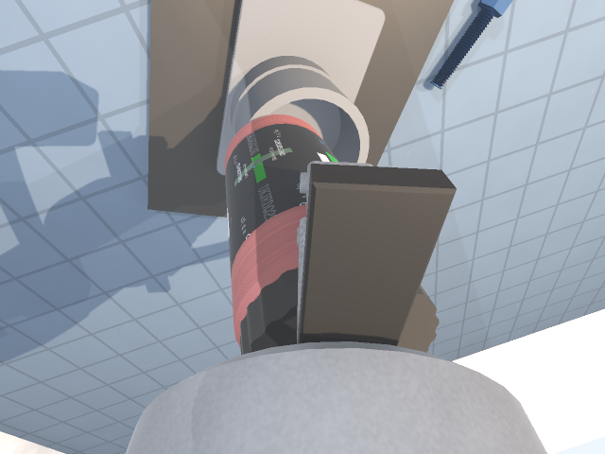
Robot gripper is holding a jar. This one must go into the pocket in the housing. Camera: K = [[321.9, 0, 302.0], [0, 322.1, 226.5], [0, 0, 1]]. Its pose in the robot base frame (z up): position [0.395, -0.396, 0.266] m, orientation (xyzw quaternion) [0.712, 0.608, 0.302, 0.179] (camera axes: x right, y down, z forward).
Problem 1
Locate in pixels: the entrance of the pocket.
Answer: (306, 156)
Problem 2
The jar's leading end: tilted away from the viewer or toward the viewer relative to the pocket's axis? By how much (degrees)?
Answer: away, 3°
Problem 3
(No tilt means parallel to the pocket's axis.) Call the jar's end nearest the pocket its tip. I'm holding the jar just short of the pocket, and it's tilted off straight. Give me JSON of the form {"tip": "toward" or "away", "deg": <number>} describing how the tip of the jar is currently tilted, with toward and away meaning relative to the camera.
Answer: {"tip": "away", "deg": 3}
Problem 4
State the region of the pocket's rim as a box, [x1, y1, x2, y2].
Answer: [249, 99, 360, 203]
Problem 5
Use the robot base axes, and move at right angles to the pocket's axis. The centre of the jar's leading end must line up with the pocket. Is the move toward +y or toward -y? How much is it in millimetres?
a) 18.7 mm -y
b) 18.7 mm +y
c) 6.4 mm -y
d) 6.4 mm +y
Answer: b
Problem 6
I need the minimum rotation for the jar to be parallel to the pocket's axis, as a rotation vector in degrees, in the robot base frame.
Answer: [0, 3, 0]
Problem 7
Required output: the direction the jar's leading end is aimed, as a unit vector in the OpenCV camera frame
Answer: [-0.21, -0.58, 0.79]
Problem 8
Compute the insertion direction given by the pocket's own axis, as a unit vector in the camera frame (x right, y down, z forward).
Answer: [-0.21, -0.62, 0.75]
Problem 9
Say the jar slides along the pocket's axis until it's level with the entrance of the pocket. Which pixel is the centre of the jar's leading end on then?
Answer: (276, 163)
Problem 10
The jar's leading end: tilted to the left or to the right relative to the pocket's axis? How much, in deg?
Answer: left, 1°
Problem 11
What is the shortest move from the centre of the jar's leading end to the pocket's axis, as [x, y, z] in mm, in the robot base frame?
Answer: [-0.9, 18.7, 0.0]
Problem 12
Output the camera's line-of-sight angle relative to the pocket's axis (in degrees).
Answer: 30°
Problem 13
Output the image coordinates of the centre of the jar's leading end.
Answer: (276, 164)
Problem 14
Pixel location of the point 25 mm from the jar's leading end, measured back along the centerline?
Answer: (283, 184)
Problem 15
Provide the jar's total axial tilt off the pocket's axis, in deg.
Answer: 3°
